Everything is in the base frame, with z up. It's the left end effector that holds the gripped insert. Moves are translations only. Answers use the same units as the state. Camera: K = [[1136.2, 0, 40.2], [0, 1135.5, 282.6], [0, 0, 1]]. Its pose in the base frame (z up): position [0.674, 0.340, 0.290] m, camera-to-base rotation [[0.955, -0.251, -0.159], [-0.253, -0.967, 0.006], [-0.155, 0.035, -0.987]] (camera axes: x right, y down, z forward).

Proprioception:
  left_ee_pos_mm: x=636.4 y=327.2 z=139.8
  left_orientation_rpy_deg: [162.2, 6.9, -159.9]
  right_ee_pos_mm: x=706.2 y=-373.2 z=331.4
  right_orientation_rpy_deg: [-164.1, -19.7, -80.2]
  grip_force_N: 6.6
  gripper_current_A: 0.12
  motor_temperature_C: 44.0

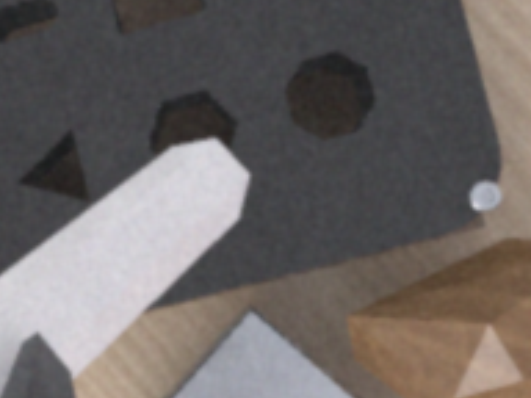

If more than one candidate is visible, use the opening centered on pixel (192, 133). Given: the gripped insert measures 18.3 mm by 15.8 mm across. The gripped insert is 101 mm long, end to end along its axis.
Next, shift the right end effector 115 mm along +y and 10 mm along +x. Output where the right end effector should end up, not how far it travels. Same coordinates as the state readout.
x=716.2 y=-258.2 z=331.4

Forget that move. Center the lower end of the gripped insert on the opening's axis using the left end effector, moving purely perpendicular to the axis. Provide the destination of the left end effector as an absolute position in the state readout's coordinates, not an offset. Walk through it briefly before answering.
Now at x=636.4 y=327.2 z=139.8
Move by x=0.0 y=12.1 z=0.0
x: 636.4 + 0.0 = 636.4
y: 327.2 + 12.1 = 339.3
z: 139.8 + 0.0 = 139.8
Answer: x=636.4 y=339.3 z=139.8
